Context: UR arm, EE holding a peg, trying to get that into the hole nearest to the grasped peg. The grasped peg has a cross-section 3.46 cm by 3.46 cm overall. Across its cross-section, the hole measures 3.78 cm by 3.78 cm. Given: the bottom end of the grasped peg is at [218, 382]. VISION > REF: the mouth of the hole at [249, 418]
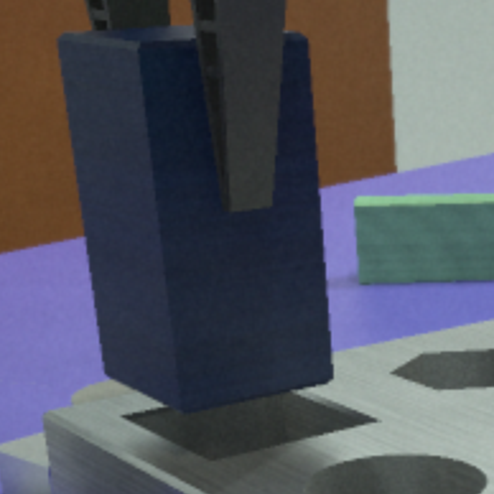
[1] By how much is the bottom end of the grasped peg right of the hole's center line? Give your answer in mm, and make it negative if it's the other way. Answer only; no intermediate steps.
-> -5.5

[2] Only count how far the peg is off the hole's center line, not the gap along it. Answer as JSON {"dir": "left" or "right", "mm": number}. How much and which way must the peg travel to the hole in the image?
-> {"dir": "right", "mm": 5.5}

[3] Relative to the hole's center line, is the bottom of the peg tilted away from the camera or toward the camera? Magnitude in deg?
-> 0°

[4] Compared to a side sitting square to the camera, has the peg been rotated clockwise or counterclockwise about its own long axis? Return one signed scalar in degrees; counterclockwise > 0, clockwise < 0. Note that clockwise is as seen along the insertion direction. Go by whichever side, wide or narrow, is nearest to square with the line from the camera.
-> +27
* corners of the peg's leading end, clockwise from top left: [112, 380], [249, 353], [326, 384], [184, 414]
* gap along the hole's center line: 7.8 mm
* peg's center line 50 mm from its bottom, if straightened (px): [191, 128]
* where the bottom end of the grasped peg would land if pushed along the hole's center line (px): [222, 418]
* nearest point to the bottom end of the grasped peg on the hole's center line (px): [245, 381]
